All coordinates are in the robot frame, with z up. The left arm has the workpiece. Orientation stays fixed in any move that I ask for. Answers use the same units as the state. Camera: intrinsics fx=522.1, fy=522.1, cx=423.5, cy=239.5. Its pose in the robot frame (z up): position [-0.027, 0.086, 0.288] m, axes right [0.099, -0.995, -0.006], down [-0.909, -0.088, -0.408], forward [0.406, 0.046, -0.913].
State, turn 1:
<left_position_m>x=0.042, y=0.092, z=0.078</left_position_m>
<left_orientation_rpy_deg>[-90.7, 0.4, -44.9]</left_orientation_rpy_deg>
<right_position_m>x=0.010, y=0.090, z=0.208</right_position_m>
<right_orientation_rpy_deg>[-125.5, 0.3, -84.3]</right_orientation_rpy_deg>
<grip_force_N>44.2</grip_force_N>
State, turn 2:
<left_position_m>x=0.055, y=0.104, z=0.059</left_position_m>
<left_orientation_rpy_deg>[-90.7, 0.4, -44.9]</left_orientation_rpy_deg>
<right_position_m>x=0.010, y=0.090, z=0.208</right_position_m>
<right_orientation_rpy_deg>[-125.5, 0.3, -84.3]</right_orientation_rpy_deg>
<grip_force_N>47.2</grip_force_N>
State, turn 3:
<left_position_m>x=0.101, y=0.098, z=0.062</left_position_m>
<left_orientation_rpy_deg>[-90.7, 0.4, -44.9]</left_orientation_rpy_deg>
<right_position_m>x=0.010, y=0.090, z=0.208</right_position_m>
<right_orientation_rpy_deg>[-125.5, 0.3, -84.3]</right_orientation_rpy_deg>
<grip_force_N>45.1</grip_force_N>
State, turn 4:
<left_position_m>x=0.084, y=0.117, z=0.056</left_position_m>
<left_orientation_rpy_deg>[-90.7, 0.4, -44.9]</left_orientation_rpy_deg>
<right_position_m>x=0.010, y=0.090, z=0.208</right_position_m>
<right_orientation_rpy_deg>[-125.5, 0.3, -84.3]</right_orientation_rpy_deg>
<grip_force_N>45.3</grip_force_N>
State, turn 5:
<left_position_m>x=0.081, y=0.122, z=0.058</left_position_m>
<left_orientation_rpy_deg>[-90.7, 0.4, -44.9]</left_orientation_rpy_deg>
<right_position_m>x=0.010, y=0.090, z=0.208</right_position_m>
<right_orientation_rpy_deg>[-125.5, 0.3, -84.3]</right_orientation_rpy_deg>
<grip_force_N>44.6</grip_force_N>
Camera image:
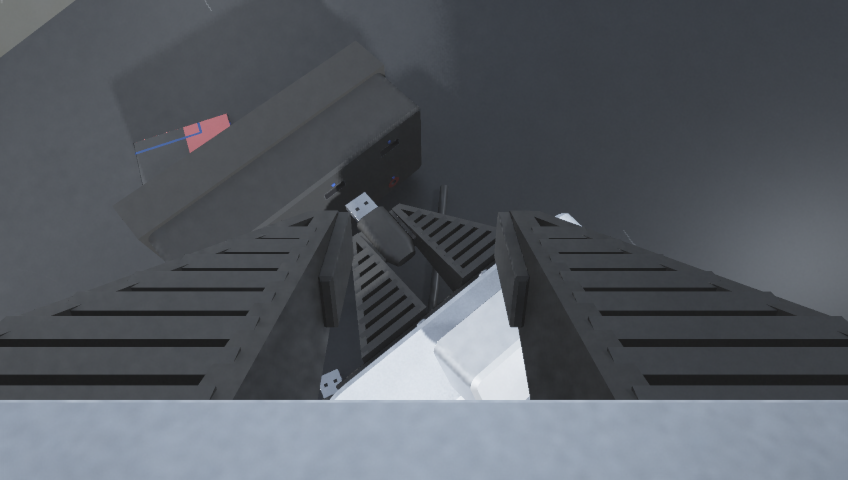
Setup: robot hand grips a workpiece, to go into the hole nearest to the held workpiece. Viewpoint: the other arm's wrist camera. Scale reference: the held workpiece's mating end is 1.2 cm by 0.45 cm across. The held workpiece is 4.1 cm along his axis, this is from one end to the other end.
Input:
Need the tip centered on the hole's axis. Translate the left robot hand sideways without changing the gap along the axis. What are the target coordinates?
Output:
x=0.079, y=0.123, z=0.051
